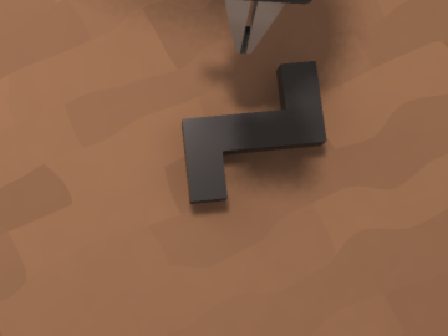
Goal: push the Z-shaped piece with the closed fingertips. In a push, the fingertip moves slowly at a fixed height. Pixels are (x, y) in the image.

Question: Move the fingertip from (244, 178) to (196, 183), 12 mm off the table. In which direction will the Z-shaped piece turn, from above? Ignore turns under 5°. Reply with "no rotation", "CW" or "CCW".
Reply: CW
